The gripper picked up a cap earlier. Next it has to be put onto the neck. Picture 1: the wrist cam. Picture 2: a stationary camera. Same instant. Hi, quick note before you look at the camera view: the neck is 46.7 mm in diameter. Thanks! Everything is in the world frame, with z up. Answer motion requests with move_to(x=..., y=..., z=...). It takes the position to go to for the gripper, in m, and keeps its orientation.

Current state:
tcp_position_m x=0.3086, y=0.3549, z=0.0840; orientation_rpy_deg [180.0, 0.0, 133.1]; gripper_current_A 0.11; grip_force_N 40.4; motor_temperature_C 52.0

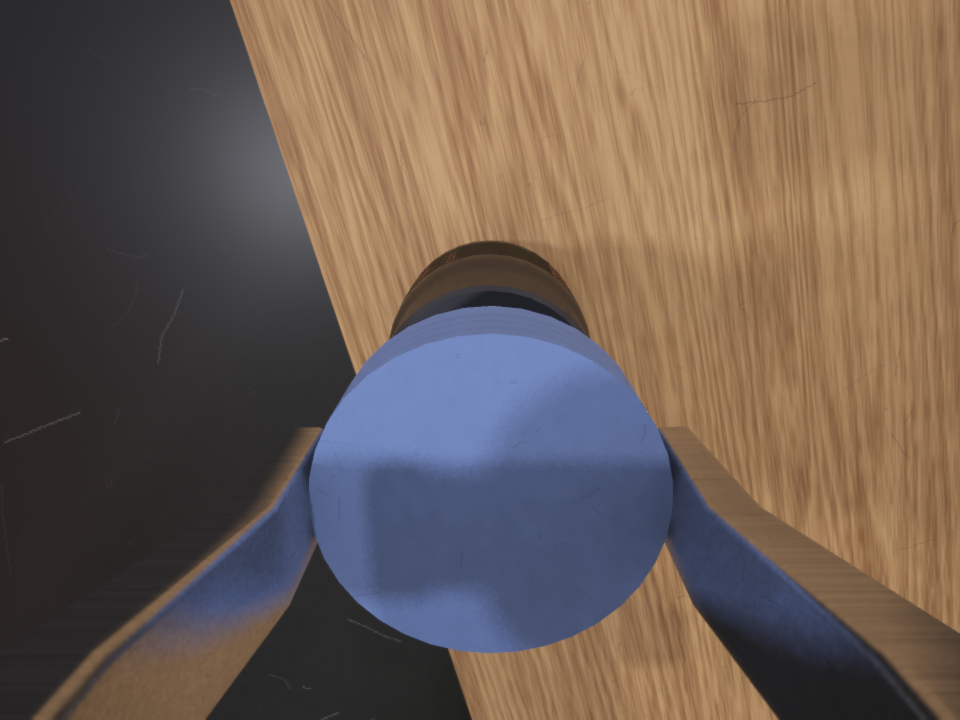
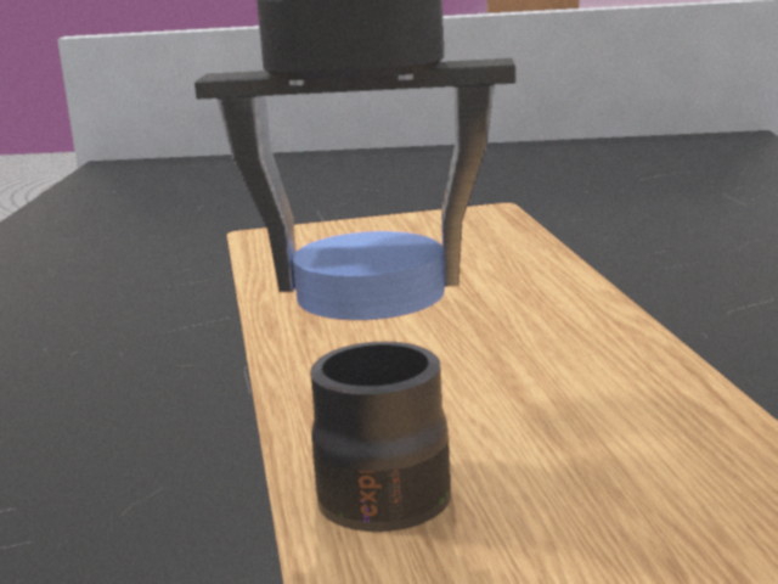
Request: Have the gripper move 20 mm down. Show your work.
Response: Now at x=0.3086, y=0.3549, z=0.0840
Move by x=0.0000, y=0.0000, z=-0.0200
x: 0.3086 + 0.0000 = 0.3086
y: 0.3549 + 0.0000 = 0.3549
z: 0.0840 - 0.0200 = 0.0640
=> move_to(x=0.3086, y=0.3549, z=0.0640)
